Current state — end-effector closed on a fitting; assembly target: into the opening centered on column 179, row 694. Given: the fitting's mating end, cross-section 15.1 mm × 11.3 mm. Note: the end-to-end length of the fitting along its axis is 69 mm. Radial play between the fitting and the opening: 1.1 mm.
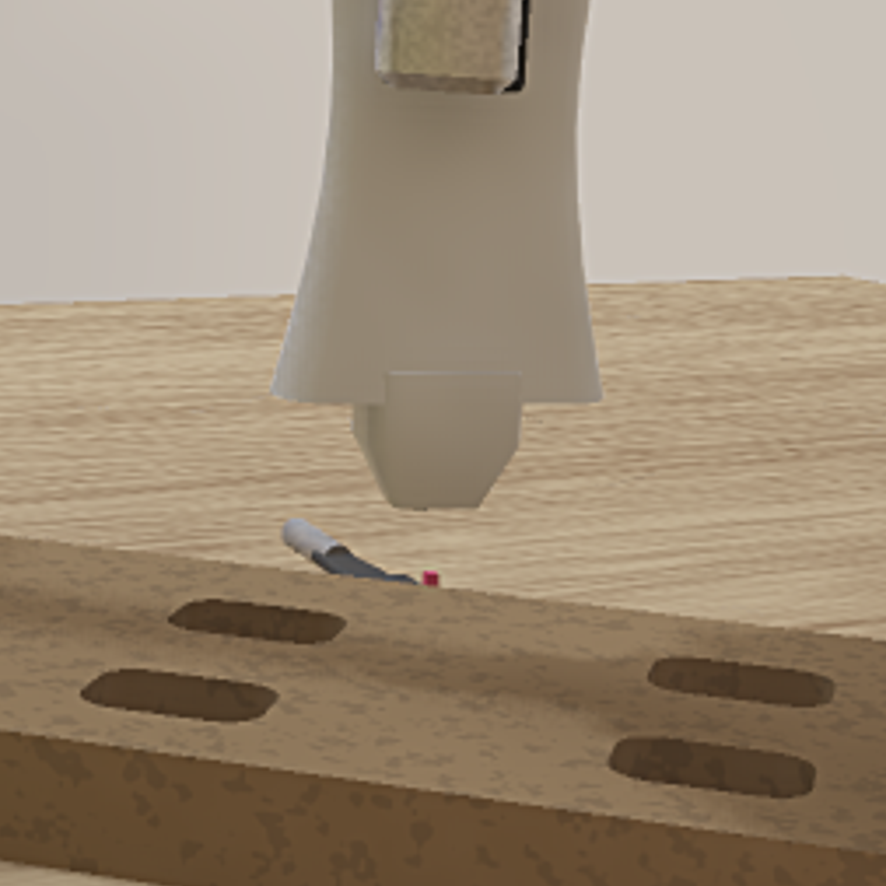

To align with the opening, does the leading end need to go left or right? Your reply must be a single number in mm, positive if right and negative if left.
-22.5
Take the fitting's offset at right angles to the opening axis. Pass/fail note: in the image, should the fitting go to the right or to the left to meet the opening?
To the left
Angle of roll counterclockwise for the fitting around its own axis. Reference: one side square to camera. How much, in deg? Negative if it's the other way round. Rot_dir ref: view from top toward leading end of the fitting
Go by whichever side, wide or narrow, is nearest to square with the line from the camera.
16
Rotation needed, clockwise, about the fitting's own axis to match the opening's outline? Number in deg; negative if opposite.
27
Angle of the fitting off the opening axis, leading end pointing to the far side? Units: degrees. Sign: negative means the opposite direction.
1
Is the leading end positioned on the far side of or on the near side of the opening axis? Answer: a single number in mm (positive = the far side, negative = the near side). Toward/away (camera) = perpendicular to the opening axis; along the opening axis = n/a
18.5
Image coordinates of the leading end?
[430, 502]
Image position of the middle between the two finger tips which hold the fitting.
[468, 83]
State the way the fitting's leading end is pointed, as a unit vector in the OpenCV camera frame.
[-0.03, 0.98, 0.18]
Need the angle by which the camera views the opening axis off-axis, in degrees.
73°
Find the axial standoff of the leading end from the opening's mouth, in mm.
15.4 mm
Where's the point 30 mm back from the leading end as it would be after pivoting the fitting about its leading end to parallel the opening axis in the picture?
[450, 193]
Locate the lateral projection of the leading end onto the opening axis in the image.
[187, 530]
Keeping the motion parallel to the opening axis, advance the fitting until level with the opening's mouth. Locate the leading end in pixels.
[421, 656]
